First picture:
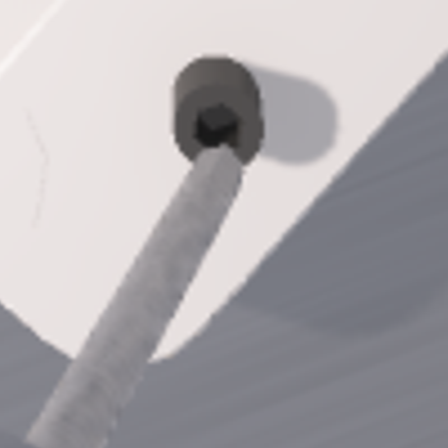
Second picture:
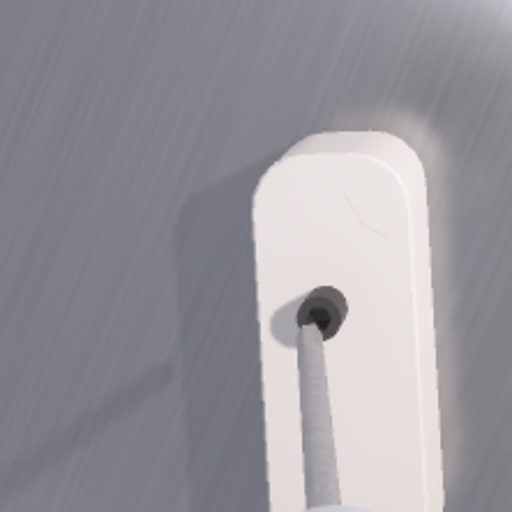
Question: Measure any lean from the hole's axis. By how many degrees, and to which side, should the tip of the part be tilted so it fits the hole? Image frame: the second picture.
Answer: 14° to the right
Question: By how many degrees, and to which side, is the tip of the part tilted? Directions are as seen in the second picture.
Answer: 14° to the left
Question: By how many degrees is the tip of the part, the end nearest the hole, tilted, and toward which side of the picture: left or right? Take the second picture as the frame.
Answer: 14° to the left
